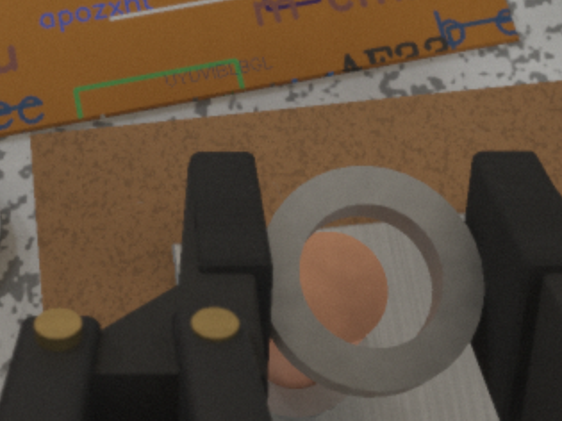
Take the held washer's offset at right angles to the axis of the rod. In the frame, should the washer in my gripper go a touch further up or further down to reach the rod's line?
up
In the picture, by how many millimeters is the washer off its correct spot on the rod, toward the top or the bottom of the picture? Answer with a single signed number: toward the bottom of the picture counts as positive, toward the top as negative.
+5.2 mm
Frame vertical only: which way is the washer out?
Toward the bottom
